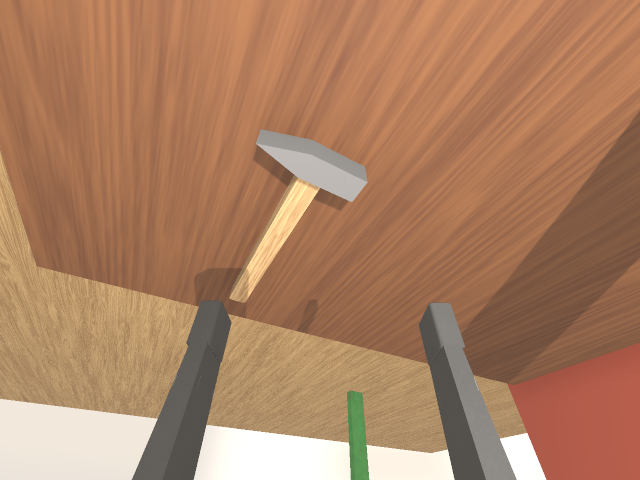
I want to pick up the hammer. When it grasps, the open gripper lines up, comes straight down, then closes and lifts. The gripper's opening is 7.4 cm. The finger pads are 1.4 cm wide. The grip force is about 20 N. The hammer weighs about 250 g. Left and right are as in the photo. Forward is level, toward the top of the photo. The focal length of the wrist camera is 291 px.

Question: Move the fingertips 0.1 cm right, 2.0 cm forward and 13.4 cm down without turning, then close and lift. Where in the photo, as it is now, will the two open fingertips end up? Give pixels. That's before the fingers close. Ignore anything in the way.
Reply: (271, 114) and (385, 114)

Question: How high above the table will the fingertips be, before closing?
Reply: 0.9 cm

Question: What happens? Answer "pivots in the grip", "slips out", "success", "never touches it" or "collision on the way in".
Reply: never touches it
